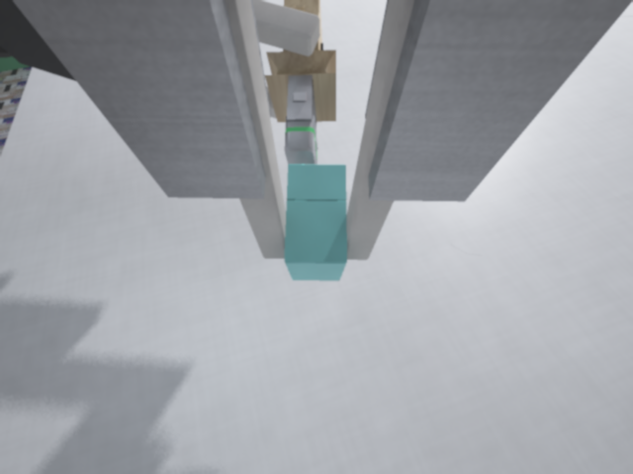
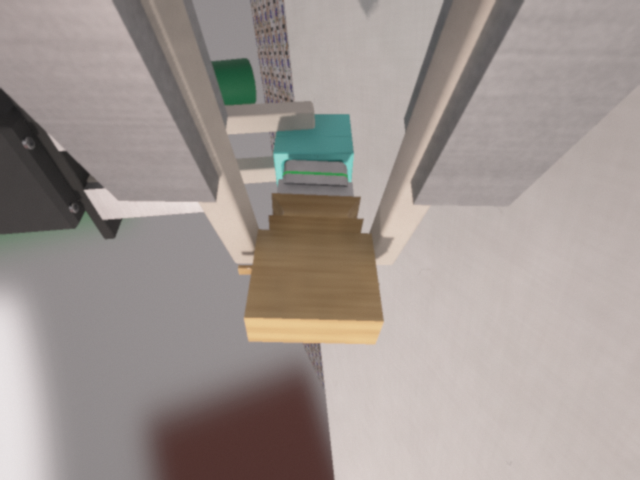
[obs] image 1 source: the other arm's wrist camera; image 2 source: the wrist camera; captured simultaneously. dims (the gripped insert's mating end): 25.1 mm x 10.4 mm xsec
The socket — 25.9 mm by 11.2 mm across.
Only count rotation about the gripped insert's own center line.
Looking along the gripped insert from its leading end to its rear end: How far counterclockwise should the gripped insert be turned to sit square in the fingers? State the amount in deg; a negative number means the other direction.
-2

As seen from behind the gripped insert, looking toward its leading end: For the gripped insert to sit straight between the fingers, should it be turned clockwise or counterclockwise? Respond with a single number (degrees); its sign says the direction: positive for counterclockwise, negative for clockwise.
2
